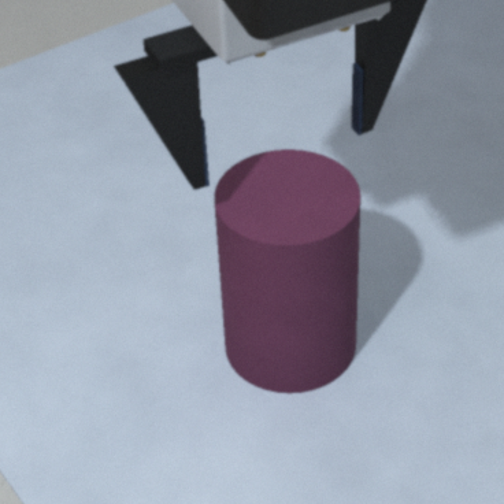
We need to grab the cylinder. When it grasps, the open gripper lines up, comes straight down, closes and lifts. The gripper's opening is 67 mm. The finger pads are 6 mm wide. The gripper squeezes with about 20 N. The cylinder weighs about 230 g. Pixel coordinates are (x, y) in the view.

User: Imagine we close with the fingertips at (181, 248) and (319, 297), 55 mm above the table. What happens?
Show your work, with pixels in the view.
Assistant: Way in: a finger hits the cylinder at (325, 233).
Answer: A finger hits the cylinder on the way in.
